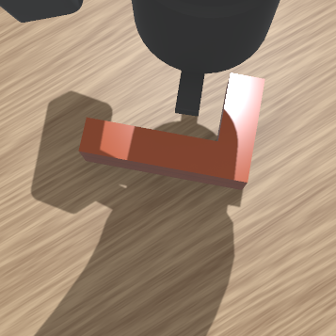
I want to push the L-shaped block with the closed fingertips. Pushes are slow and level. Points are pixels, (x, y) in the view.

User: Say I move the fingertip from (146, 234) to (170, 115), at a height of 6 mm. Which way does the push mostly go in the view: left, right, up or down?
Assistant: up

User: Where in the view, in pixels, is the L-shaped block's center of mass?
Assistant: (188, 143)

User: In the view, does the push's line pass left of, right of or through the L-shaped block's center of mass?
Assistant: Left of it

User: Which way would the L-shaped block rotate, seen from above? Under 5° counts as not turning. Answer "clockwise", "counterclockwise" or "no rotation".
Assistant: clockwise
